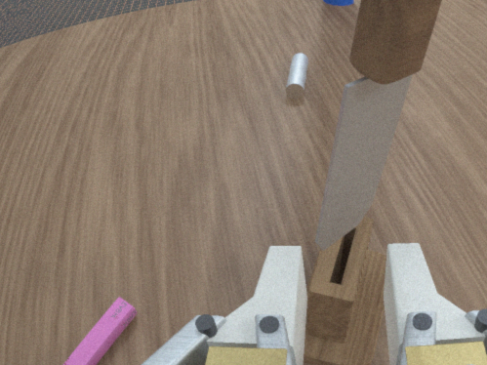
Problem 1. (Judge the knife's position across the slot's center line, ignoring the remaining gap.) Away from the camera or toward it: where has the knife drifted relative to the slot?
Toward it
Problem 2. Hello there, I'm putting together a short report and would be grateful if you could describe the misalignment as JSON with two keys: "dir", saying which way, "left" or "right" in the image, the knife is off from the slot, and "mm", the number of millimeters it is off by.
{"dir": "left", "mm": 1.7}
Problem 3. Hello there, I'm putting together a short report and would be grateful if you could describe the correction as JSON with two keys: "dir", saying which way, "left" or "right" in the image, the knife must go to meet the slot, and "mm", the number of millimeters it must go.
{"dir": "right", "mm": 1.7}
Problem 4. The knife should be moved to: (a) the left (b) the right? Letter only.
b
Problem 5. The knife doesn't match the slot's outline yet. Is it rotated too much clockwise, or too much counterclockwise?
It's rotated too much clockwise.
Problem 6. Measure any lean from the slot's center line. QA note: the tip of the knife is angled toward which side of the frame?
Left
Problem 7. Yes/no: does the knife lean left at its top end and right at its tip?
no
